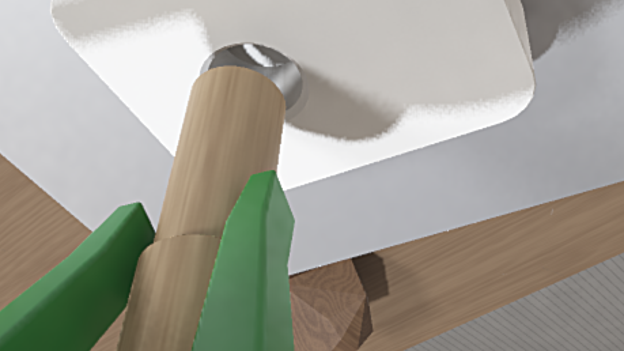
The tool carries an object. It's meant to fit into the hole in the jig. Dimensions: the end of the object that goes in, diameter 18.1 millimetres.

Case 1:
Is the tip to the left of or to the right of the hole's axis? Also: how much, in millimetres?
2.6 mm left
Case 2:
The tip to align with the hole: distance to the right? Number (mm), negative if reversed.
2.6
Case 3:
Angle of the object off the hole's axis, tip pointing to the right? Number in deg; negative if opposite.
1
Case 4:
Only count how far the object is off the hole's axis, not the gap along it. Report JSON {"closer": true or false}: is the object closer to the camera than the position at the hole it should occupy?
{"closer": true}
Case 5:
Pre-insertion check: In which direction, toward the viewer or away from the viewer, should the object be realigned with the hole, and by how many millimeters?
Away from the viewer, 2.0 mm
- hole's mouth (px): x=254, y=86
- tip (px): x=238, y=102
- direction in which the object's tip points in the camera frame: [-0.02, -0.79, 0.61]
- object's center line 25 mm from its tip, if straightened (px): x=223, y=200
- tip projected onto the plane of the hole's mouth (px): x=242, y=76
